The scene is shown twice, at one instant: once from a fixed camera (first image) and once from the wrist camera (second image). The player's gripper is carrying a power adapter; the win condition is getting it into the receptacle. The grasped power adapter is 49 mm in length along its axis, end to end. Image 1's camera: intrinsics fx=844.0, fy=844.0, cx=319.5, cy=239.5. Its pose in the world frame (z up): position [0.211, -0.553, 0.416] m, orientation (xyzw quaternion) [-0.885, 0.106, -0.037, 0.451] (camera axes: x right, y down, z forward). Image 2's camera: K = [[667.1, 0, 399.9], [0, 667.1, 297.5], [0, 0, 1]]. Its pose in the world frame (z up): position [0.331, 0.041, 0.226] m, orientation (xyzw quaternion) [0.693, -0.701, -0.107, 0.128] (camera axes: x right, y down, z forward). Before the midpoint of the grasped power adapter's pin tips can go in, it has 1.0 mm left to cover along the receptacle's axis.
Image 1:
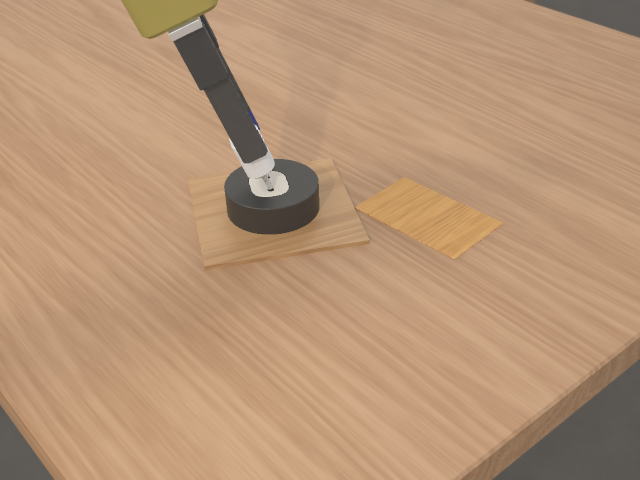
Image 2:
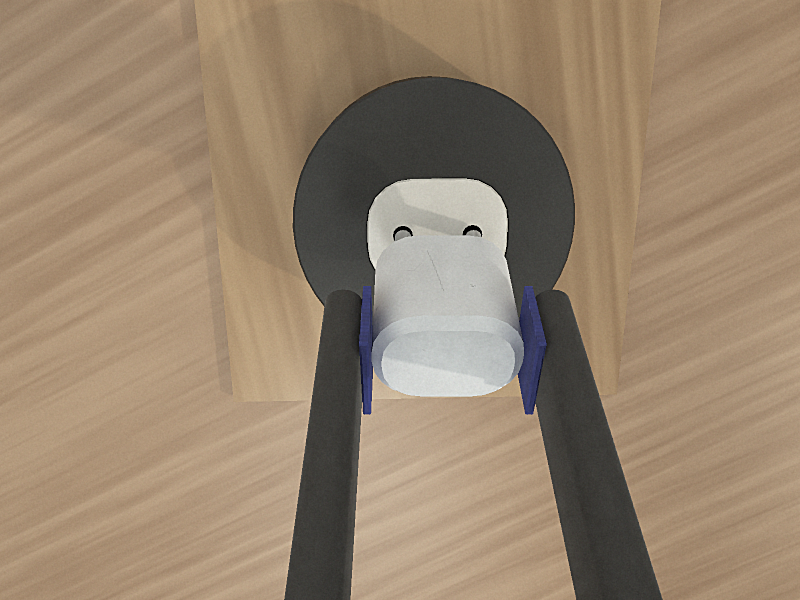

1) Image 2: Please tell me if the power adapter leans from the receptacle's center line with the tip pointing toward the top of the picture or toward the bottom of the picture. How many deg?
20° up
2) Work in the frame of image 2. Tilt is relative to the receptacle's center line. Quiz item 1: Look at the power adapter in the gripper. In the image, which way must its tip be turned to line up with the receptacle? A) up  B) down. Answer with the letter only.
B
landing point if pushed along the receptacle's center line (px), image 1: (268, 183)
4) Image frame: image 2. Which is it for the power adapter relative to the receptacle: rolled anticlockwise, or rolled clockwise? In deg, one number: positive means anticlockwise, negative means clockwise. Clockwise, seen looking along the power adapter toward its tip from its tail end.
0
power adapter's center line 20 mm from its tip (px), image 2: (441, 281)
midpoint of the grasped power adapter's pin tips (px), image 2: (438, 235)
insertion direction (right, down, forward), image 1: [0.03, 0.81, 0.59]
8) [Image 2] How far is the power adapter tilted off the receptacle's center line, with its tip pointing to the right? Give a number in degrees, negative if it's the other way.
+2
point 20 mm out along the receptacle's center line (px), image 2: (444, 254)
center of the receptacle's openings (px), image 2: (437, 235)
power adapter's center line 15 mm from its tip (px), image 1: (261, 168)
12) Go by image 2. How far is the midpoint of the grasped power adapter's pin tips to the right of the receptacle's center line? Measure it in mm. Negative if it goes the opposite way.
0
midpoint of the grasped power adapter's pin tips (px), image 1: (268, 182)
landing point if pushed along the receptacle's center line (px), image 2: (437, 235)
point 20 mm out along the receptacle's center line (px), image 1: (267, 162)
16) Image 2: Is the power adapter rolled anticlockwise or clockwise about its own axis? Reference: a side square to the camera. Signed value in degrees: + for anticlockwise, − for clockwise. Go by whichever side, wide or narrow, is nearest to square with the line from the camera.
-6
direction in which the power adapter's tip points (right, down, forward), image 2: [0.00, -0.63, 0.77]
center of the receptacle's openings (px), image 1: (268, 183)
